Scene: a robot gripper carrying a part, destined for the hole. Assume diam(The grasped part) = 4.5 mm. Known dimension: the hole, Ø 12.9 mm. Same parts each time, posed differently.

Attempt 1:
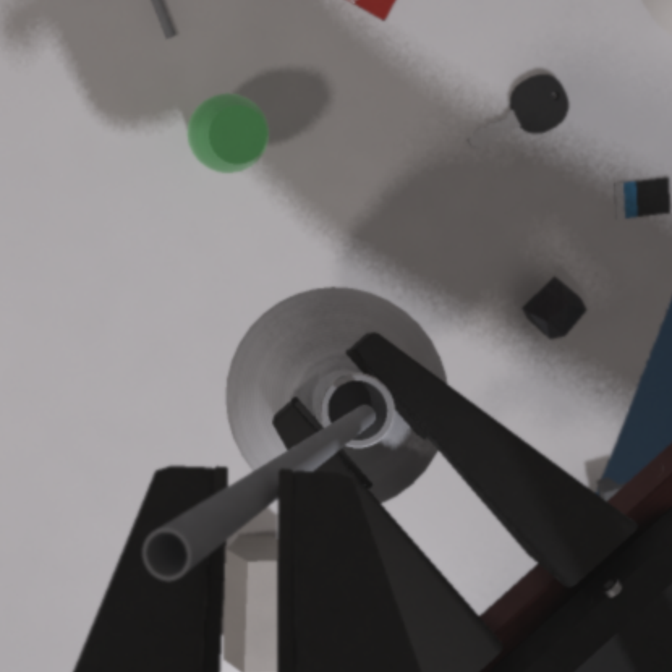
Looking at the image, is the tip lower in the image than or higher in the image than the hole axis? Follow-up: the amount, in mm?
1.1 mm lower
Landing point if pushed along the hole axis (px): [364, 415]

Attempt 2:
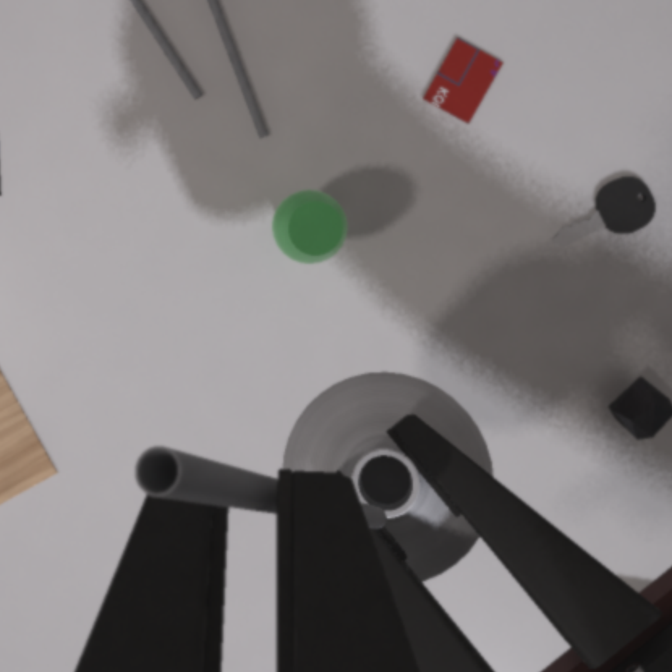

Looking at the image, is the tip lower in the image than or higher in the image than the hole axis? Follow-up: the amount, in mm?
6.3 mm lower
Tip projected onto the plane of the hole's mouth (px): [377, 510]

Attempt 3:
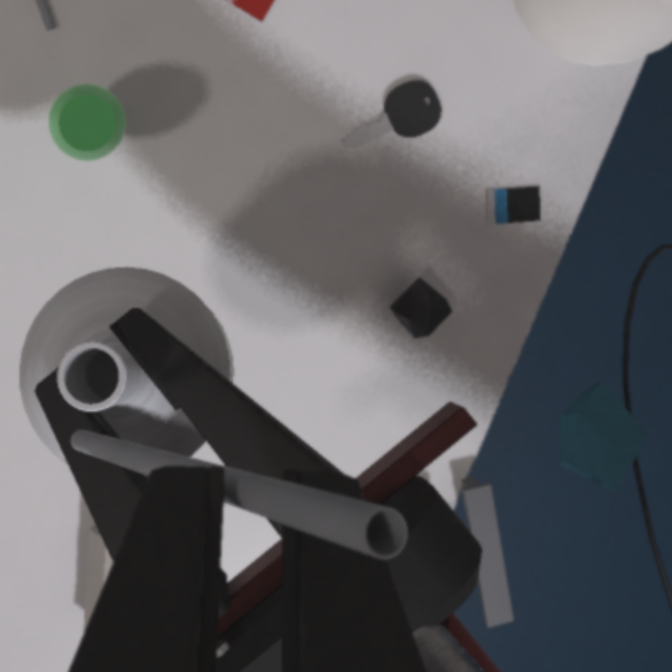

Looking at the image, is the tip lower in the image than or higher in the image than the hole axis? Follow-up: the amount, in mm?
13.4 mm lower
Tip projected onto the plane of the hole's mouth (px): [90, 435]

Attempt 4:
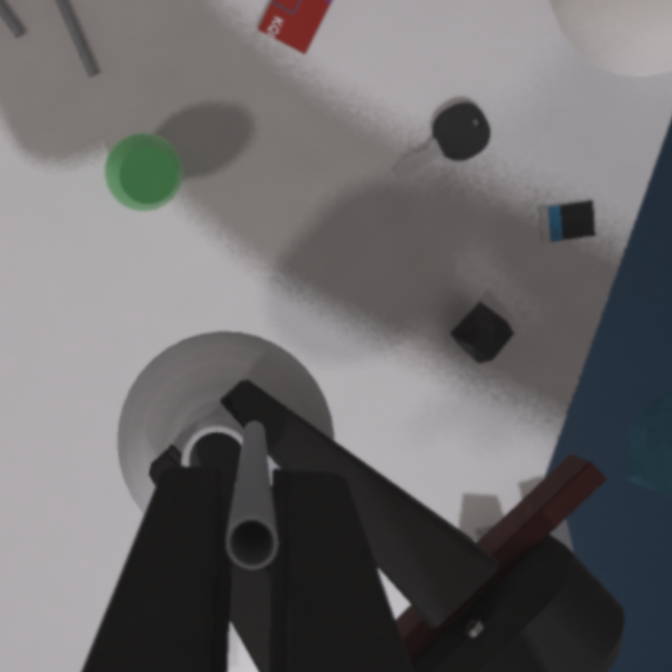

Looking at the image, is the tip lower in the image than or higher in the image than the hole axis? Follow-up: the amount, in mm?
6.7 mm higher
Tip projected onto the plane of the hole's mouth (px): [254, 430]

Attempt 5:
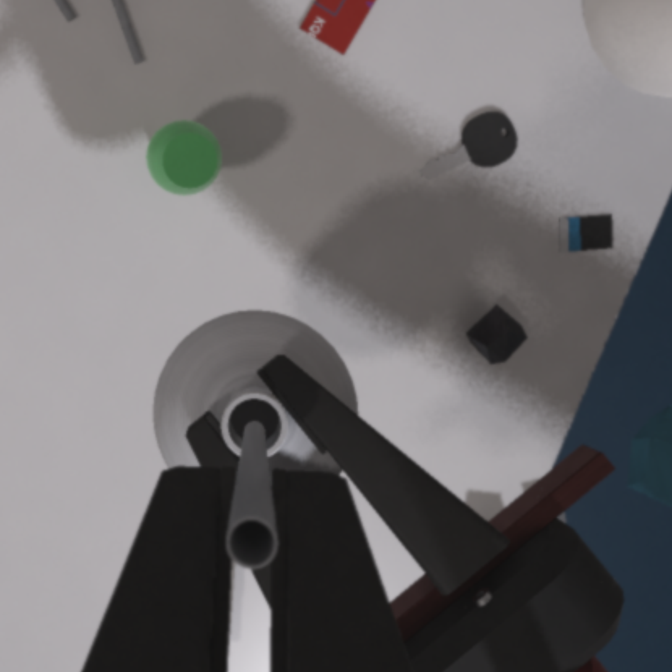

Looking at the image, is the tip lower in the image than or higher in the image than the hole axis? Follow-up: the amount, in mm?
0.0 mm
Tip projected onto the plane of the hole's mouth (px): [254, 425]
